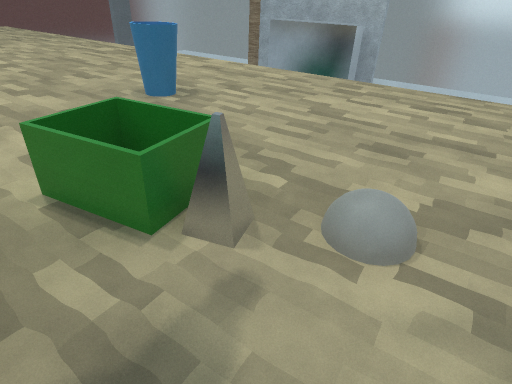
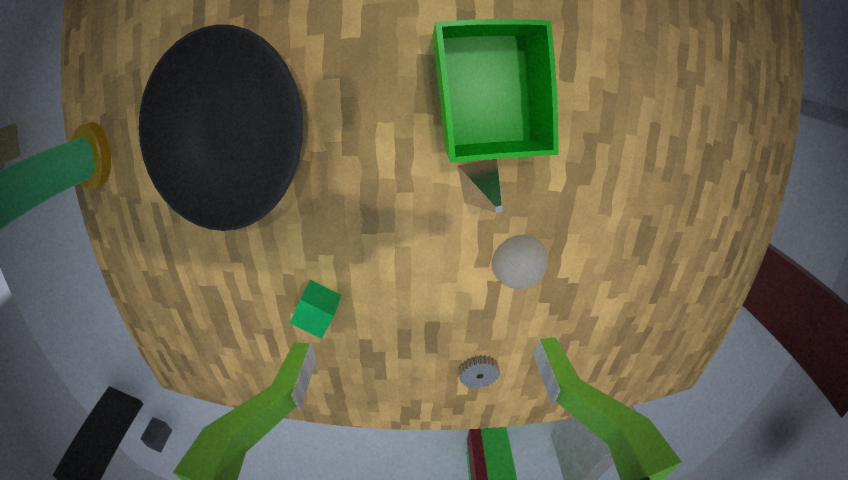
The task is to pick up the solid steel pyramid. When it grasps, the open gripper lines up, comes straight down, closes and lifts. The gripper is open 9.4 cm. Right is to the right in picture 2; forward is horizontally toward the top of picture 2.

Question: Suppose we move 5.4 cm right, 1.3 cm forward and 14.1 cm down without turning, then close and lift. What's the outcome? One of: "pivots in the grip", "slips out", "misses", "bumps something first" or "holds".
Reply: holds
